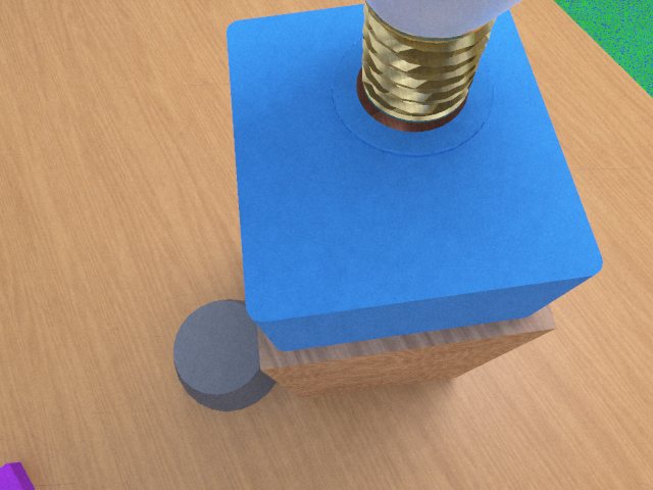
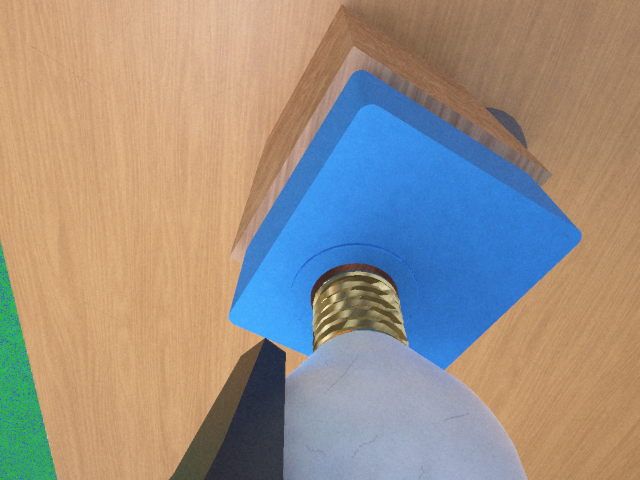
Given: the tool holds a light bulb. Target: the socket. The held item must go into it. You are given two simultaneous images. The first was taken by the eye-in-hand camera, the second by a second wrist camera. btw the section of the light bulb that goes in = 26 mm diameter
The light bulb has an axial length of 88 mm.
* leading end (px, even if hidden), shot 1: x=415, y=80
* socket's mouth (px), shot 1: x=412, y=85
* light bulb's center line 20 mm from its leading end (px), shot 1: x=429, y=10
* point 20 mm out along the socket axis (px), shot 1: x=424, y=17
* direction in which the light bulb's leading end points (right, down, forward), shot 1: [0.04, 0.37, 0.93]
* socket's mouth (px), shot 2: x=354, y=299
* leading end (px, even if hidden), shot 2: x=356, y=302
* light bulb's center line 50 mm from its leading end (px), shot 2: x=369, y=457
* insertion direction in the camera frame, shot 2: [0.01, -0.53, 0.85]
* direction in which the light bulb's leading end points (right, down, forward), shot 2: [0.01, -0.53, 0.85]
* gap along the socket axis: 2.7 mm
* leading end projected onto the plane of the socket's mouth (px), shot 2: x=355, y=296
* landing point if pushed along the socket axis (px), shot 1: x=413, y=88
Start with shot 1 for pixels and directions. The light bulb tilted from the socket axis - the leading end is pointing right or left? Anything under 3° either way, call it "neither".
neither
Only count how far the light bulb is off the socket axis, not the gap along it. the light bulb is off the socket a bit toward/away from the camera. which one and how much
toward, 0.9 mm
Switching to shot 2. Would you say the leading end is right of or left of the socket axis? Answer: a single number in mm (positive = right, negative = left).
+0.4
